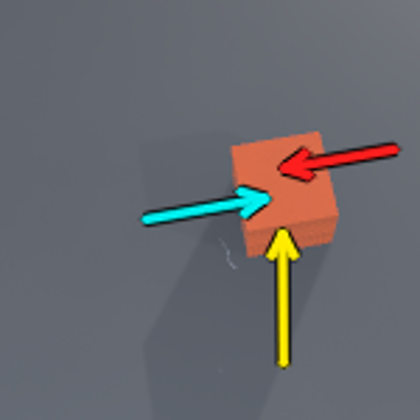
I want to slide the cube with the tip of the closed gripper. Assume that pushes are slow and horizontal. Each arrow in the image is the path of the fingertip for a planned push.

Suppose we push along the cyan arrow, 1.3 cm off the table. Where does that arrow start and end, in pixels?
From [146, 219] to [264, 198]

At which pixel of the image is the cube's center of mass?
[282, 195]

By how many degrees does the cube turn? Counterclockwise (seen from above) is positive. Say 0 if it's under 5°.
0
